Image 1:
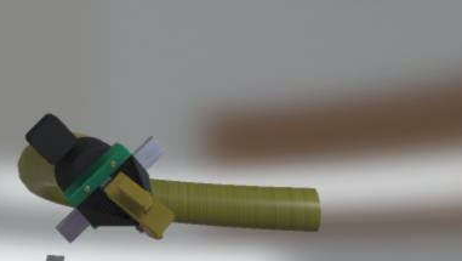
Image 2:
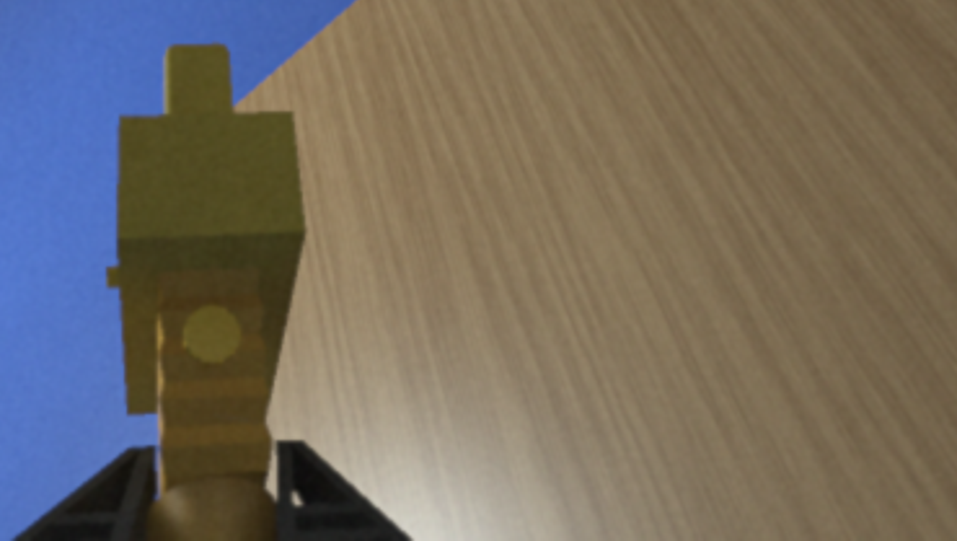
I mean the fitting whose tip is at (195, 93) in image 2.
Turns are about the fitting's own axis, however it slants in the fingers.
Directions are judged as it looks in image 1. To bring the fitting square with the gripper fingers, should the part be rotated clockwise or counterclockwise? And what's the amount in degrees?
clockwise, 6°

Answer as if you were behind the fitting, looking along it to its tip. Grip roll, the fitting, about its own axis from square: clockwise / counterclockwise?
clockwise

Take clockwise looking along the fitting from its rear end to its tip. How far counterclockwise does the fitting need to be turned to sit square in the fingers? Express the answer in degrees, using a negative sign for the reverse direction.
6
